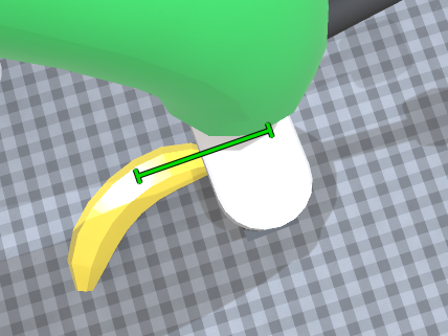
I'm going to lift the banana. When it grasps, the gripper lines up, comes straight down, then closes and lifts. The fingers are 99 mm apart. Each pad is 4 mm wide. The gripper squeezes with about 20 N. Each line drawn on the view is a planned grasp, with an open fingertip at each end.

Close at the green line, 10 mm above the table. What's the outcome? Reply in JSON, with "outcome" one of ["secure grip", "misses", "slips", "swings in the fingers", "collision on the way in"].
{"outcome": "collision on the way in"}
